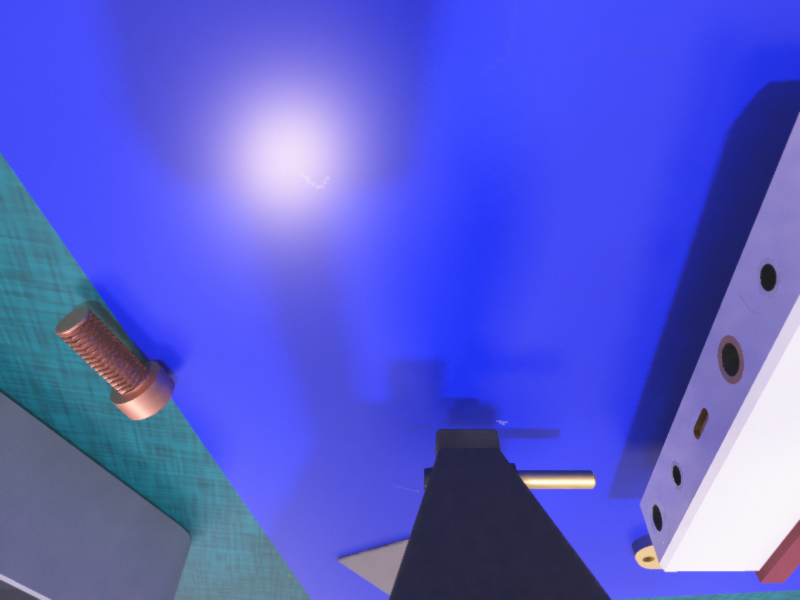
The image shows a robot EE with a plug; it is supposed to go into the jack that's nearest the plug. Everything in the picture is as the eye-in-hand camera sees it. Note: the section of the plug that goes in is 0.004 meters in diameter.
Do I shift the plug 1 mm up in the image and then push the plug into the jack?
No. Tilt the plug's rear end 4 deg away from the camera, pivoting on its tip. Then make that move, and push it straight in.
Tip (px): (594, 479)
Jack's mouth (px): (676, 475)
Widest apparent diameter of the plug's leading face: 13 px
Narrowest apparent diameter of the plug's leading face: 4 px
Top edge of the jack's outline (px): (675, 465)
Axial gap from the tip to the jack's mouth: 18 mm
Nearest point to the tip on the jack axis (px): (593, 476)
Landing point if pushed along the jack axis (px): (677, 478)
